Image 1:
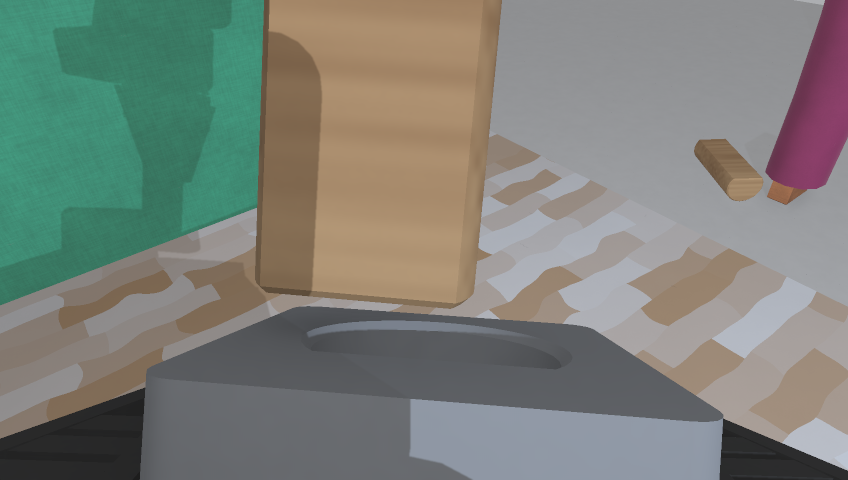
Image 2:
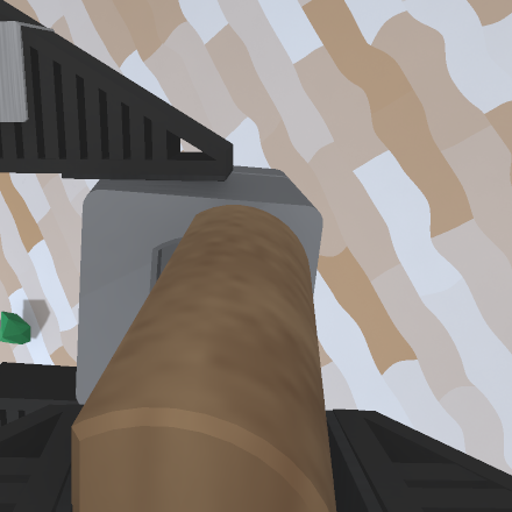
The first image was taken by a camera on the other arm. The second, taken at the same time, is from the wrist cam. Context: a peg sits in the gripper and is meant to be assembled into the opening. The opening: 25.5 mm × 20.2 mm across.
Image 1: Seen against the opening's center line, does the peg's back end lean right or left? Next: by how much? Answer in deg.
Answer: Right, 1°
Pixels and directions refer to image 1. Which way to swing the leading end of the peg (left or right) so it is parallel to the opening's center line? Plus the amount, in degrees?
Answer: Right, 1°
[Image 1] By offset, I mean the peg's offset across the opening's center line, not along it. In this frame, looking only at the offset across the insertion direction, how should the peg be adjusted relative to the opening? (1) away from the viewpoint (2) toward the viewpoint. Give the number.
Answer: 2
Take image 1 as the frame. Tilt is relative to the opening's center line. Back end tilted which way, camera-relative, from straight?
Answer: Toward the camera.
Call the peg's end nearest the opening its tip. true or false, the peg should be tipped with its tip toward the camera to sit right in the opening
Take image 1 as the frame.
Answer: true
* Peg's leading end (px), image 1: (366, 286)
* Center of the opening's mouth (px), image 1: (436, 342)
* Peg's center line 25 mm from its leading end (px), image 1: (381, 63)
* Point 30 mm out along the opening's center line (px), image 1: (454, 54)
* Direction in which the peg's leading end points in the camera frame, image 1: [-0.08, 0.99, 0.15]
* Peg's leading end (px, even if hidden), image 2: (235, 276)
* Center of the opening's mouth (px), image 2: (196, 311)
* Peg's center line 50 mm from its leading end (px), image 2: (192, 457)
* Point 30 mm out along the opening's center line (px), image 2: (198, 396)
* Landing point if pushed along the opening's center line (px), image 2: (233, 267)
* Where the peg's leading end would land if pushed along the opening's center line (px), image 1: (364, 327)
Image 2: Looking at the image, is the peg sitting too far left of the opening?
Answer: No
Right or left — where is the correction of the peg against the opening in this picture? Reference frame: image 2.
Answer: Left
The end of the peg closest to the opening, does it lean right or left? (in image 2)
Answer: It leans right.
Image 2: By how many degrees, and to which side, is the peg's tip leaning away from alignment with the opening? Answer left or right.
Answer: 9 degrees, right
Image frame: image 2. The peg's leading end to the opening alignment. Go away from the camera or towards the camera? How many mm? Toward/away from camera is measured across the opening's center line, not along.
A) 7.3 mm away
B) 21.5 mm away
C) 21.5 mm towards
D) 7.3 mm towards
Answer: A
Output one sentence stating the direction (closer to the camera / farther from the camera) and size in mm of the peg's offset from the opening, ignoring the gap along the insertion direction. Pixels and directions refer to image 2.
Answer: The peg is 7.3 mm closer to the camera.
